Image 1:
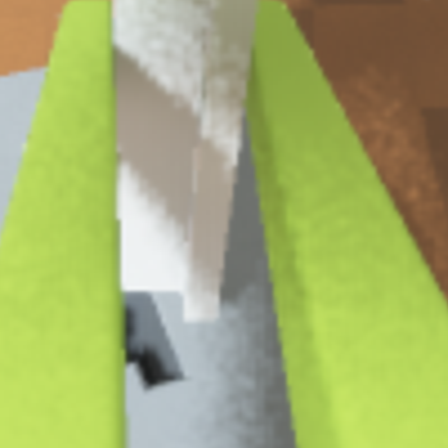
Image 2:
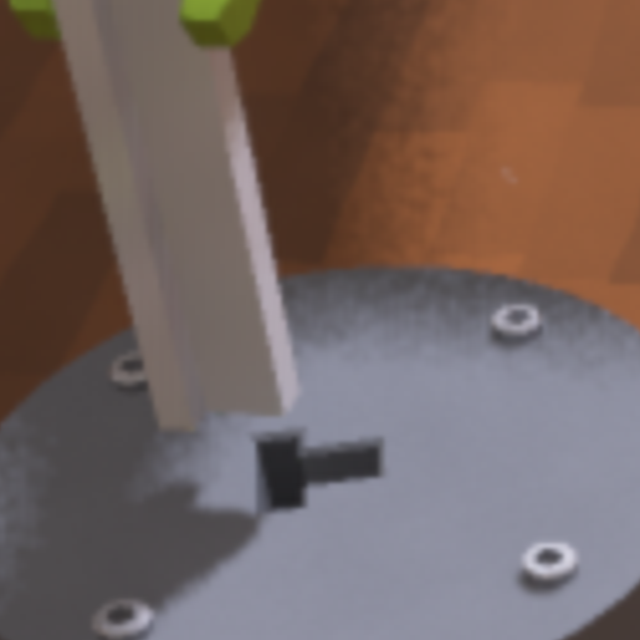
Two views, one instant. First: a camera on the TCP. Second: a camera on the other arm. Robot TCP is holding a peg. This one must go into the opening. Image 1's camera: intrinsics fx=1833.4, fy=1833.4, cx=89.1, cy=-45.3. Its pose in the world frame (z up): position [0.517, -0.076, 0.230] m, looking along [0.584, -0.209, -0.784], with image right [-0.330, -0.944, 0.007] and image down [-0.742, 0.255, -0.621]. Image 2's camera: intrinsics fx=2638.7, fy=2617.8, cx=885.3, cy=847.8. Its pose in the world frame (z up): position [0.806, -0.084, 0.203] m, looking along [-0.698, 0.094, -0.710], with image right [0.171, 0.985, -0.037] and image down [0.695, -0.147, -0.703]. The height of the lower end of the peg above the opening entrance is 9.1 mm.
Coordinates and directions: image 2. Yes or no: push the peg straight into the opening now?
No. Swing the peg's top 2 deg closer to the camera, pivoting on its tip. Turn it 19 deg counterclockwise, as seen from its top. Move the peg 5.7 mm right and 0.7 mm farther from the camera. Then push it straight in.
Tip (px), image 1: (161, 273)
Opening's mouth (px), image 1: (113, 341)
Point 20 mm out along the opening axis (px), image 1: (116, 247)
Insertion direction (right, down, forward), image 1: [-0.01, 0.62, 0.78]
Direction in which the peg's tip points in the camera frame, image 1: [0.00, 0.58, 0.81]
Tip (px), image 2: (237, 402)
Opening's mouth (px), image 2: (316, 465)
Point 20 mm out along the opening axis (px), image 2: (273, 285)
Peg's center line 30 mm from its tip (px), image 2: (169, 100)
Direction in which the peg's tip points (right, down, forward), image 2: [0.02, 0.73, 0.68]
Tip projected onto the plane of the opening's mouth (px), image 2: (257, 481)
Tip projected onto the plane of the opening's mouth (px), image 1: (158, 315)
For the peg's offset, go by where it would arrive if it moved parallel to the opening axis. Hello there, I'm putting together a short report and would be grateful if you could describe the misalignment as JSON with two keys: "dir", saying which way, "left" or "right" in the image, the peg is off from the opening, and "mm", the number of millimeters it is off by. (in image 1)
{"dir": "right", "mm": 4.5}
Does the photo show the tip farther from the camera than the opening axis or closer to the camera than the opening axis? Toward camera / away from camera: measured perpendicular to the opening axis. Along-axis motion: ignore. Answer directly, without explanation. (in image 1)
Farther
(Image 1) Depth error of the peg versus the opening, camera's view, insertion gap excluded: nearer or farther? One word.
farther
